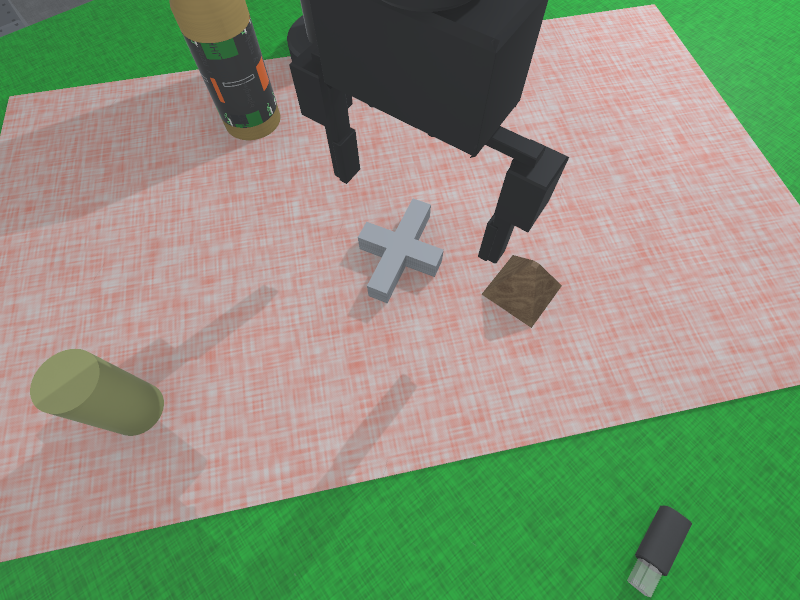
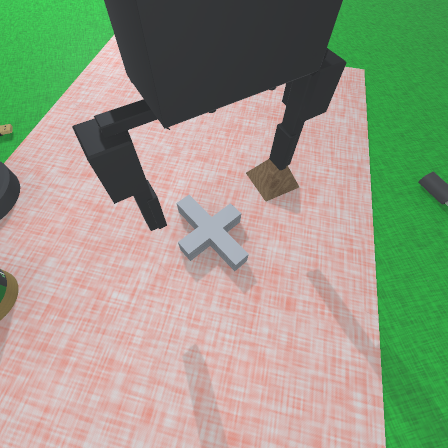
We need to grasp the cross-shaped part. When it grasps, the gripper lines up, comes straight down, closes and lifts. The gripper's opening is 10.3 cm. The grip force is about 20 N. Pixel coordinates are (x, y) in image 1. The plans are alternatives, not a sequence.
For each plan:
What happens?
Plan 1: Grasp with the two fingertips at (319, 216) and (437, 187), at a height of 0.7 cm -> The fingers miss it, and close on air.
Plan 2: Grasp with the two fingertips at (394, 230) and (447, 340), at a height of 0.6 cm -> A finger hits the cross-shaped part on the way in.
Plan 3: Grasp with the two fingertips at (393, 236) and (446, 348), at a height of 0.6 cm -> A finger hits the cross-shaped part on the way in.
